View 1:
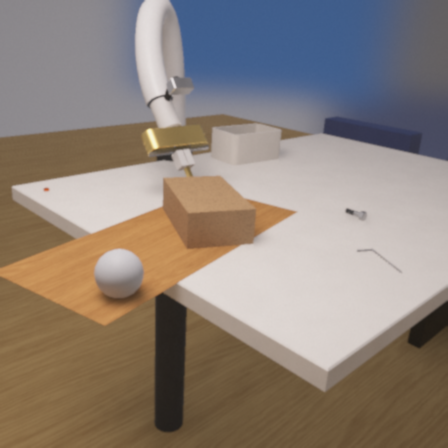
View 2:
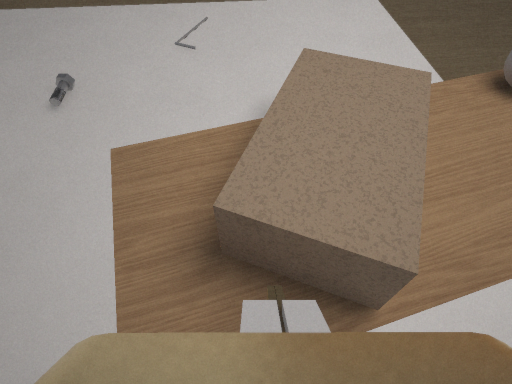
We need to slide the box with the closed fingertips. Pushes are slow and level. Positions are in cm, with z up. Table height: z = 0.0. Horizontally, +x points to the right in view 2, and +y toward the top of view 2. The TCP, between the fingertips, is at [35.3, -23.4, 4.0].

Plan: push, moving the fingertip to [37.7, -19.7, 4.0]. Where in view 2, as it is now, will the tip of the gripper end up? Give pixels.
[312, 231]

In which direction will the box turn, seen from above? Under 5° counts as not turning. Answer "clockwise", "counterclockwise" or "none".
none
